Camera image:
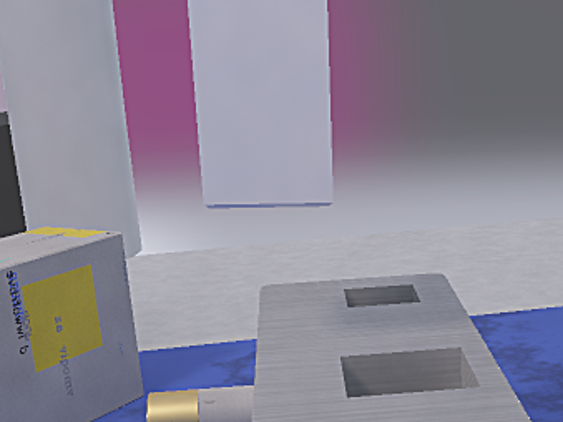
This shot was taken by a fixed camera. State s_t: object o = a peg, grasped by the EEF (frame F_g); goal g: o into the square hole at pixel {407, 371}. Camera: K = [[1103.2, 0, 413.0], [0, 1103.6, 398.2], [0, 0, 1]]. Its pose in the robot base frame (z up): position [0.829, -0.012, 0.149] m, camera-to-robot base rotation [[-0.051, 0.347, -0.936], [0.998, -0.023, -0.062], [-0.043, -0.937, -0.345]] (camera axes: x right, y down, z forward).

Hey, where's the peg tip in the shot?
(271, 193)

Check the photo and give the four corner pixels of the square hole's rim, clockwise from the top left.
(340, 356), (460, 347), (480, 387), (347, 397)

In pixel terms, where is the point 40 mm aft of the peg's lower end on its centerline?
(263, 31)

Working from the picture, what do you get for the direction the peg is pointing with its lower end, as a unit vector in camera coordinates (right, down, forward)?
[0.00, 0.91, 0.41]

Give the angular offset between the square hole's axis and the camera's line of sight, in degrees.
71°

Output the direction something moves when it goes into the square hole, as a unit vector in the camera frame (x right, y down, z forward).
[0.04, 0.94, 0.35]

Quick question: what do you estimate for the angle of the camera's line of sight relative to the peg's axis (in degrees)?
77°

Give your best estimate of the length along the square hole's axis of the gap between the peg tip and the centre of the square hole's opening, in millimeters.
41.5 mm

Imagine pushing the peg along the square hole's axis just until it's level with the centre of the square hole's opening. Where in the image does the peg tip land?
(285, 346)

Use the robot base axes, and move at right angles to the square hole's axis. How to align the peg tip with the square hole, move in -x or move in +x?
+x

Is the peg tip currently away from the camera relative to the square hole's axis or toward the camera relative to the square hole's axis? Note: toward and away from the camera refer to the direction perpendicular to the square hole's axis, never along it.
away

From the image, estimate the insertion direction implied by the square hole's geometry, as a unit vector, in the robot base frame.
[0.00, 0.00, -1.00]

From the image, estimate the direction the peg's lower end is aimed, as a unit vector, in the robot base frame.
[-0.06, -0.05, -1.00]

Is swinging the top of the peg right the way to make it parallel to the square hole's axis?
no

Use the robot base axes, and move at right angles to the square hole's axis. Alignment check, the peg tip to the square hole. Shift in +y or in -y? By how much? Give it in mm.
+y, 34.5 mm

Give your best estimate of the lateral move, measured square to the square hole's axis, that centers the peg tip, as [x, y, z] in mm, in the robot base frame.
[23.2, 34.5, 0.0]

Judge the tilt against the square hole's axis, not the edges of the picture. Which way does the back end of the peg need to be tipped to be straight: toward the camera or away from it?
The back end needs to be tipped away from the camera.

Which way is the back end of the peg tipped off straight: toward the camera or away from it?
The back end is tipped toward the camera.
